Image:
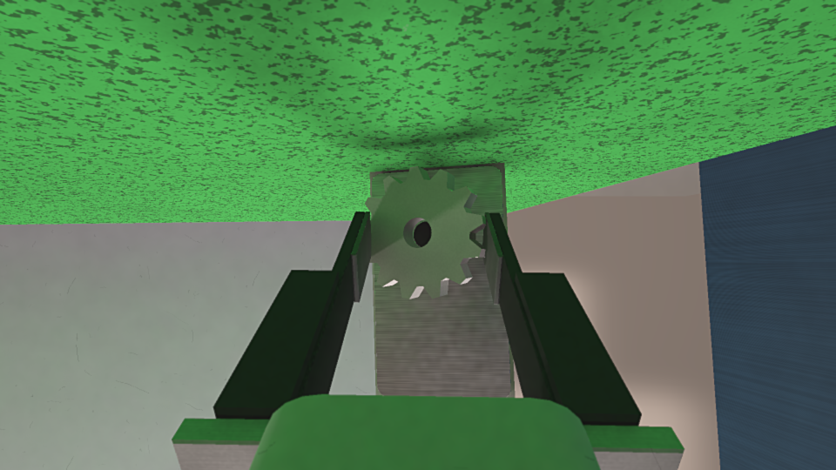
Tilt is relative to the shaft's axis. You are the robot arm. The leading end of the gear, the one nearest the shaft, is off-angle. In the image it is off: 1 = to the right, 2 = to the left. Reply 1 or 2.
1
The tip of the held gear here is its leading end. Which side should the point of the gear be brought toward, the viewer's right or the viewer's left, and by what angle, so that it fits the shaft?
The viewer's left, 10.1°
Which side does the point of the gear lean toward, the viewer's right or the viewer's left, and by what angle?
The viewer's right, 10.1°
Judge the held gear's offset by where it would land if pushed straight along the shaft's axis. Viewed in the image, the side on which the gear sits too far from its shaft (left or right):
Right
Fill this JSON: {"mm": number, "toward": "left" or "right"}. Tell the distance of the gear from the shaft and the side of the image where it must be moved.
{"mm": 1.2, "toward": "left"}
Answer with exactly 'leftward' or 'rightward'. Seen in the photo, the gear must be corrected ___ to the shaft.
leftward
